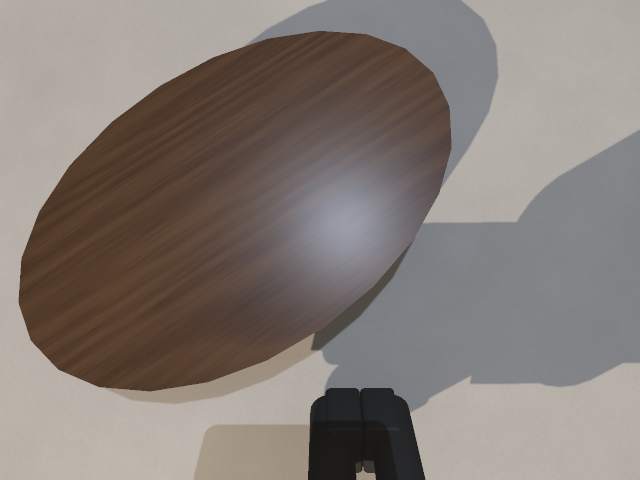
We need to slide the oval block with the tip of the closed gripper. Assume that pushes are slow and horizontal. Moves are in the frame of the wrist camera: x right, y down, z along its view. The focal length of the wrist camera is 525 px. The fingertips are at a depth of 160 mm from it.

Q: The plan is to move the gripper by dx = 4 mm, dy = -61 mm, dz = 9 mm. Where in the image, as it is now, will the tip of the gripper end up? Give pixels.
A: (369, 210)

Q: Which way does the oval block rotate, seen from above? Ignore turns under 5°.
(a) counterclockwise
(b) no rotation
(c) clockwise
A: a

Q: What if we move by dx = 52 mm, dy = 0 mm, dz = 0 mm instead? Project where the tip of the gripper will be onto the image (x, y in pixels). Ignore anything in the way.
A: (528, 408)
